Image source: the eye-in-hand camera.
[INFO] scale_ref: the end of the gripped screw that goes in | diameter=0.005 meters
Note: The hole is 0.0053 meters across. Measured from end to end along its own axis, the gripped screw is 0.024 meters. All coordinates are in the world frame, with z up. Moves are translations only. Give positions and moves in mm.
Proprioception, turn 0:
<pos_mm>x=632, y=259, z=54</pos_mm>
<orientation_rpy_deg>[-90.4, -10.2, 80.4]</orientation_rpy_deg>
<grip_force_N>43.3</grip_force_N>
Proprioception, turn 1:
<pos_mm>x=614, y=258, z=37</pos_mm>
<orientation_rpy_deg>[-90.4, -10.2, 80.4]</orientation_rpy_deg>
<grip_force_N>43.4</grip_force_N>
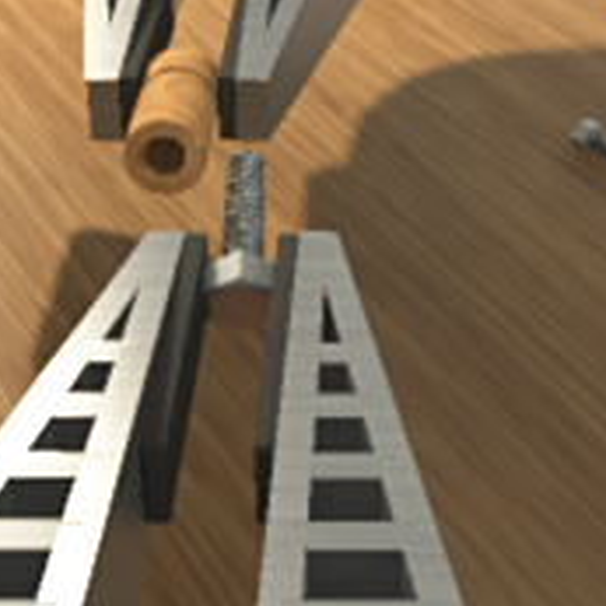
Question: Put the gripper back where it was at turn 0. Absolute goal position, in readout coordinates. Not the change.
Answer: x=632, y=259, z=54

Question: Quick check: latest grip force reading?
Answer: 43.4 N
